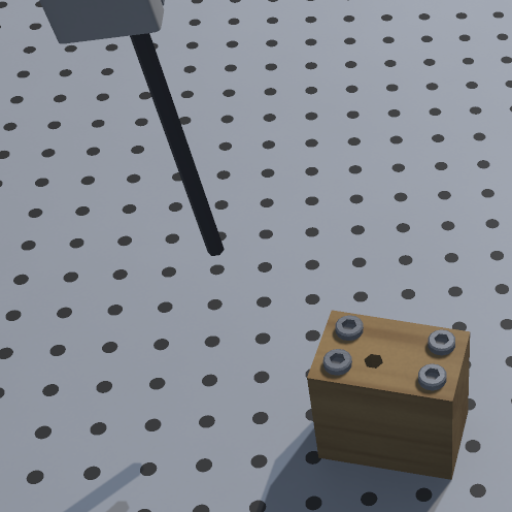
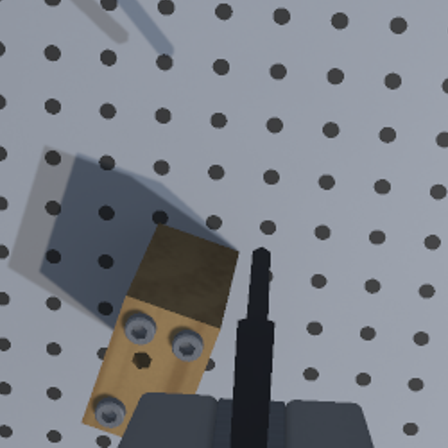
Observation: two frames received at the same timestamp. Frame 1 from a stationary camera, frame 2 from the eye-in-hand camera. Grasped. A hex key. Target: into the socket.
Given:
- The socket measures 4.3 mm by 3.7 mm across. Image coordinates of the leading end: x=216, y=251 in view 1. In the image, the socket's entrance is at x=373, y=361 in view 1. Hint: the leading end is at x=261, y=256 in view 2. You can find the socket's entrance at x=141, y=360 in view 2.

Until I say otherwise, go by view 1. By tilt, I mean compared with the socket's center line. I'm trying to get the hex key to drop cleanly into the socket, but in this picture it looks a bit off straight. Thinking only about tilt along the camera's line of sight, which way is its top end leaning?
Away from the camera
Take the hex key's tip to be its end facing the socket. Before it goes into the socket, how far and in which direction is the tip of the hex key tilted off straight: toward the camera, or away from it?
4° toward the camera
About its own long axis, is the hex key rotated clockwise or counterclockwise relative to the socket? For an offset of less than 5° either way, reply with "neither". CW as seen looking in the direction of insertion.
counterclockwise
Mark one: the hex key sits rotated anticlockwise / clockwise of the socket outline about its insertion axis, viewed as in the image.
anticlockwise
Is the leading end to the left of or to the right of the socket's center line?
left
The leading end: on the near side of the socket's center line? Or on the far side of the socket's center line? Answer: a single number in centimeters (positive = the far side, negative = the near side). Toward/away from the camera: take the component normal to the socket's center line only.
+2.72
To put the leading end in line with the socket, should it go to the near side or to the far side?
near side
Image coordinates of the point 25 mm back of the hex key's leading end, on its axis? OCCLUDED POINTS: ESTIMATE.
x=184, y=161
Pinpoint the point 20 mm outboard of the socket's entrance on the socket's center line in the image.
x=369, y=299
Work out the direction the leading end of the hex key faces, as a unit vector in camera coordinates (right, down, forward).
[0.06, 0.68, 0.73]
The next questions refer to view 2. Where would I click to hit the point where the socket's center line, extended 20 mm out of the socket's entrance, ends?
x=115, y=430
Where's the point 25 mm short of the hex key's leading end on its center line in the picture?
x=256, y=325
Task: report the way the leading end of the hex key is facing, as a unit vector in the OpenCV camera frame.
[-0.01, -0.14, 0.99]
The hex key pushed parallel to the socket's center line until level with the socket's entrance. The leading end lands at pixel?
x=267, y=222
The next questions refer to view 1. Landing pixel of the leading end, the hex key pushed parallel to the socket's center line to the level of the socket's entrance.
x=224, y=289
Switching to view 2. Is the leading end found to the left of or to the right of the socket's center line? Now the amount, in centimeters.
right, 1.60 cm
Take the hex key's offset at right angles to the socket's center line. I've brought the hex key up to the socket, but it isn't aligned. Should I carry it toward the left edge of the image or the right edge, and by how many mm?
The left edge, 16.0 mm
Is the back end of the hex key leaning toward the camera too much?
Yes
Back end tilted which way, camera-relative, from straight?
Toward the camera.
